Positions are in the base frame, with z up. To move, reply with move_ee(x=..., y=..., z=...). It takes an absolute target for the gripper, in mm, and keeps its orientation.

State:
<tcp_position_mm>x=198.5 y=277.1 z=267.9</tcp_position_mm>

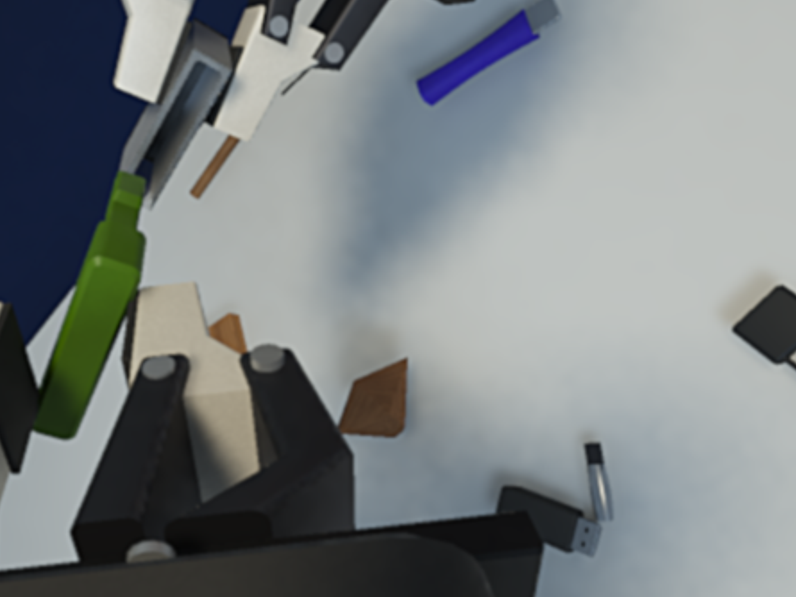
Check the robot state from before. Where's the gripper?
x=198.5 y=277.1 z=267.9
